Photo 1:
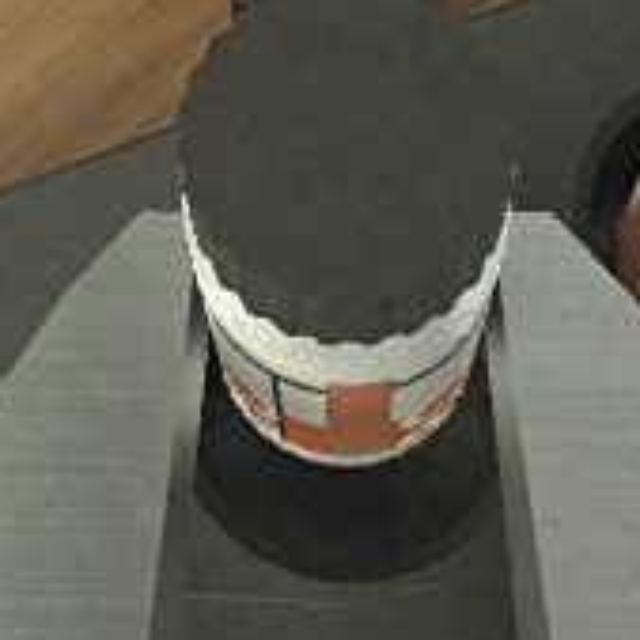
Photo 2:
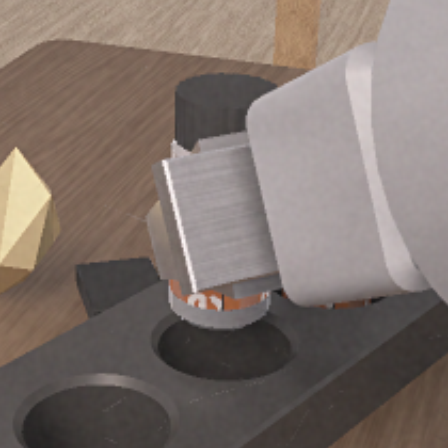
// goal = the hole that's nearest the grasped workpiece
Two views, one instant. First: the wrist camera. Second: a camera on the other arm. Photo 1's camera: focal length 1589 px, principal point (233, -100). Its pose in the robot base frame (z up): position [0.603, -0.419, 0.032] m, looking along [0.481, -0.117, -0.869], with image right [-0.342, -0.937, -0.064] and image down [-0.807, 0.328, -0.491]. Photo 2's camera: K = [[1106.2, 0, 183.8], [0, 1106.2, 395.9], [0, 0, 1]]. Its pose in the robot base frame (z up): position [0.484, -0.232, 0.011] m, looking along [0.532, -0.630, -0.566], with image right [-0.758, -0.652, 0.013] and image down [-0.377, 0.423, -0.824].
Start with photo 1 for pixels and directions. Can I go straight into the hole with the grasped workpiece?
Yes. It's lined up and straight, so slide it straight in.
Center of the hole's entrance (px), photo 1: (347, 384)
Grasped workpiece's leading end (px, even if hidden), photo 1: (344, 337)
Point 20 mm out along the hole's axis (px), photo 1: (346, 338)
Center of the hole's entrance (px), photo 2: (224, 339)
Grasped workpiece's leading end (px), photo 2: (219, 308)
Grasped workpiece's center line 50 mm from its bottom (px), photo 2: (226, 127)
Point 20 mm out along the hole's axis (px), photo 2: (227, 273)
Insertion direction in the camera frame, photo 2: [-0.01, 0.82, 0.57]
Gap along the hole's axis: 8.1 mm
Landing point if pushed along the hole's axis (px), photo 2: (218, 334)
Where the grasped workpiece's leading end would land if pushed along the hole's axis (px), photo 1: (344, 356)

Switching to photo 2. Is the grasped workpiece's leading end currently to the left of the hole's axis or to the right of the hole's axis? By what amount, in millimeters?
Left, 1.7 mm
